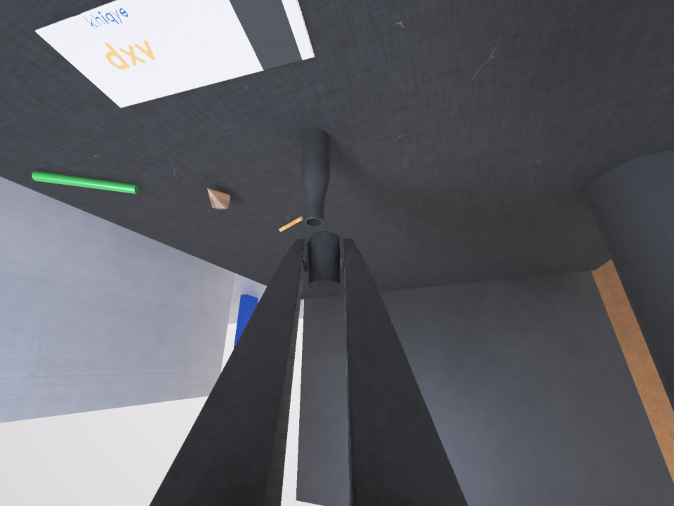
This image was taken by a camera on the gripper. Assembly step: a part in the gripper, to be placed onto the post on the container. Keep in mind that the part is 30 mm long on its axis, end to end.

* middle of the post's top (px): [314, 222]
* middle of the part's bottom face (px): [324, 238]
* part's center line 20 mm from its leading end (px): [324, 268]
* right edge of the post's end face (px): [323, 222]
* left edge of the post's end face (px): [304, 222]
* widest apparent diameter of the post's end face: 19 px
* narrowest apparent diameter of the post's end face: 9 px
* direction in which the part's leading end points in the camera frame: [-0.02, -0.91, 0.42]
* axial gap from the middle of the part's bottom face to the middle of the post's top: 11.9 mm
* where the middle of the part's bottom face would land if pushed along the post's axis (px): [324, 221]
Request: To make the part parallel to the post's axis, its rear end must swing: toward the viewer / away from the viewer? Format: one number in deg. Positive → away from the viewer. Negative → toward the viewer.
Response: +2
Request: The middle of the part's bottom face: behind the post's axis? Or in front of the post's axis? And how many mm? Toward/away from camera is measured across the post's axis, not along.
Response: 1.9 mm in front
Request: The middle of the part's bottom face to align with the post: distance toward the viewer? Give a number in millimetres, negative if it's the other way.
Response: -1.9
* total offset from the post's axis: 7.0 mm
